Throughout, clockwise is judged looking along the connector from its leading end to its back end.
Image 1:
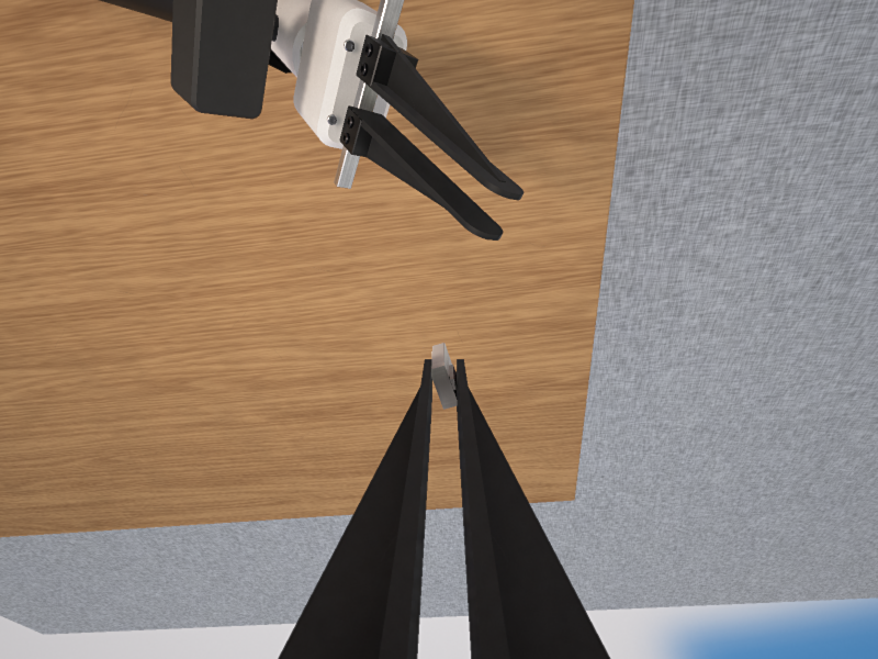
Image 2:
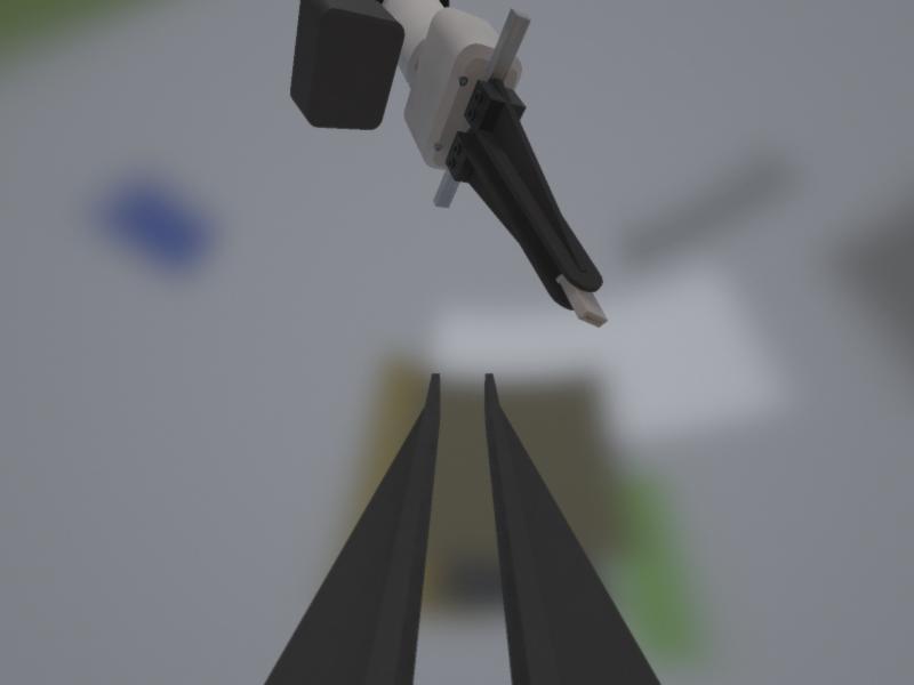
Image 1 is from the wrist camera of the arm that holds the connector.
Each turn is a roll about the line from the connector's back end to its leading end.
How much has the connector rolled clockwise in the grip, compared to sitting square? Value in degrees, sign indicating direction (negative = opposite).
18

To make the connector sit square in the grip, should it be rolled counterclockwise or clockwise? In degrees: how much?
18 degrees counterclockwise
